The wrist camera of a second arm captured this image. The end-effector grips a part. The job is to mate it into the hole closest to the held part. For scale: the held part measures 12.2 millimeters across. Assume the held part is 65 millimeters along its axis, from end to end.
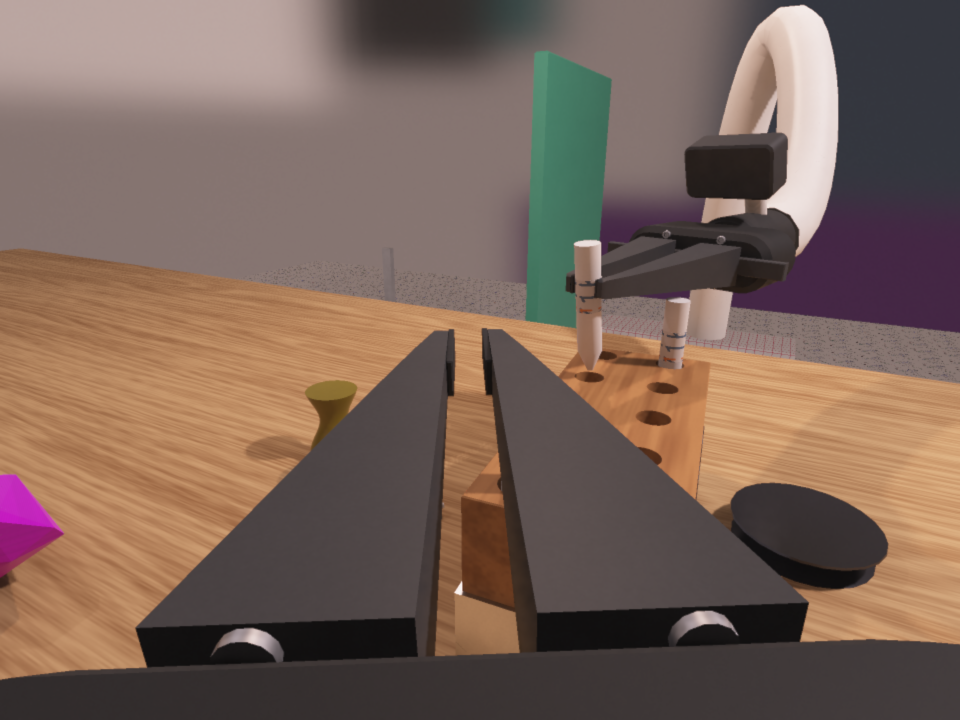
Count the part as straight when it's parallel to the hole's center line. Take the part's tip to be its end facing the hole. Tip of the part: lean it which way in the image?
Left
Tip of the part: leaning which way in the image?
Right
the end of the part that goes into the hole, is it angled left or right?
right
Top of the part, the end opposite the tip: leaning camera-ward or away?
Camera-ward
